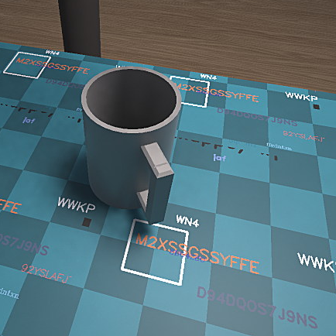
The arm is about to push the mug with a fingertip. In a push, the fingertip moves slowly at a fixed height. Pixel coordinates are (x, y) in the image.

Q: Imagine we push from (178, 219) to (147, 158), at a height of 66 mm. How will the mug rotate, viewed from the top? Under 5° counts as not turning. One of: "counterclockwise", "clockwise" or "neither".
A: neither
